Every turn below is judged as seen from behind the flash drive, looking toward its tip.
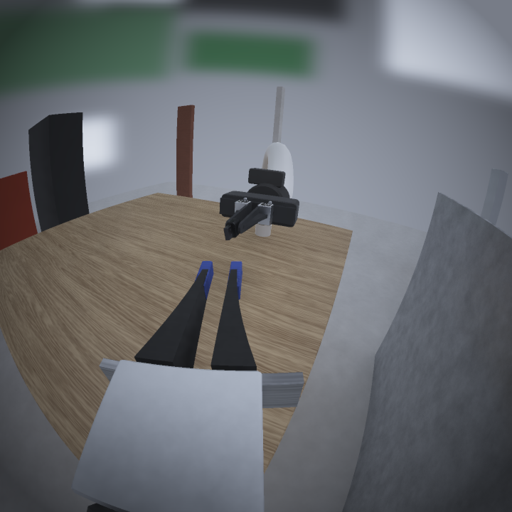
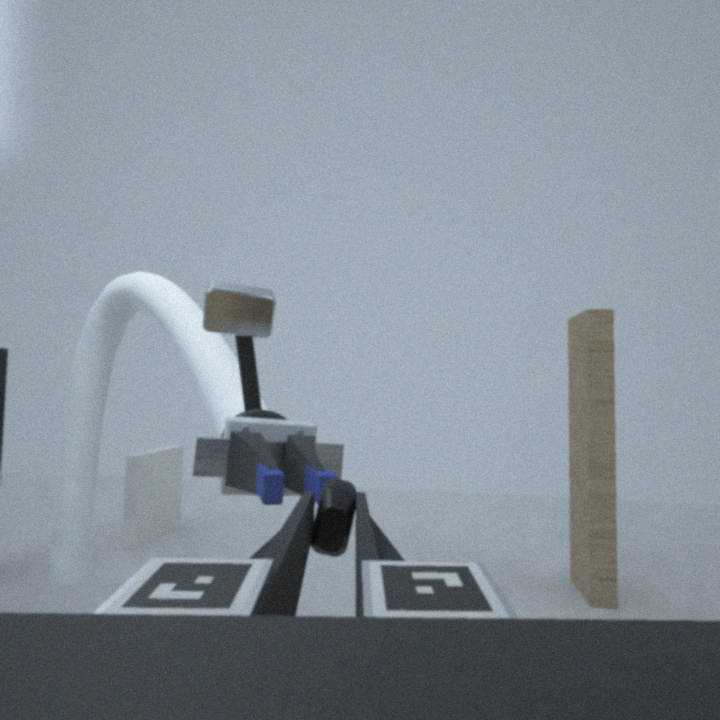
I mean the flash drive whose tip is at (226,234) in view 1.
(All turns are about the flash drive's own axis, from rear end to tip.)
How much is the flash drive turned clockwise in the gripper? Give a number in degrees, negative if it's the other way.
11.9
